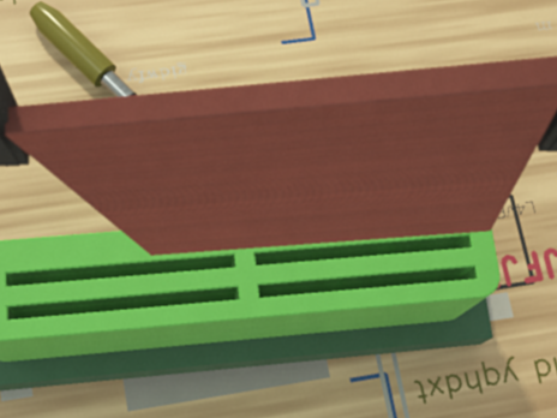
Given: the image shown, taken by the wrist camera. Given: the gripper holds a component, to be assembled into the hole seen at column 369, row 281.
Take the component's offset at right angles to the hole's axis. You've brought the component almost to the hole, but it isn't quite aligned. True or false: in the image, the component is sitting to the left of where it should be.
True
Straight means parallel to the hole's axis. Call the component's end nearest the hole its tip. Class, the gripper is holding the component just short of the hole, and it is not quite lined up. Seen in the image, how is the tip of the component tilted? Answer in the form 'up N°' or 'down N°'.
up 4°
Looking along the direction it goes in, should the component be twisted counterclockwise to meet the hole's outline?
Yes.
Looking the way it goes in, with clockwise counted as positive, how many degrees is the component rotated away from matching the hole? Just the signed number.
+4
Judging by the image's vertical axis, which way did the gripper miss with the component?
Down
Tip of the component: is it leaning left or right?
Right.
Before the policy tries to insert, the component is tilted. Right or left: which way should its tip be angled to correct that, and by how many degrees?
Left, 13 degrees
